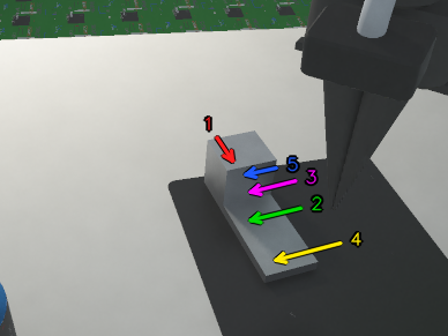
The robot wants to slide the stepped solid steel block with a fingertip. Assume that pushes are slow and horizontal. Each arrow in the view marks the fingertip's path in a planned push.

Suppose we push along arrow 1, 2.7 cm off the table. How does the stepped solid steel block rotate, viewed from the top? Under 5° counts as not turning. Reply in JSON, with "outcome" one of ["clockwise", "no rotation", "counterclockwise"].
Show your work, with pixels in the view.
The push goes from (217, 137) to (232, 160).
In the view, it goes mostly down.
The center of mass is at (245, 187). Projected to the push's height, it's at (246, 182).
The push's line passes through the center of mass.
Pushing down, through the center of mass, slides it with almost no turn.
Answer: {"outcome": "no rotation"}
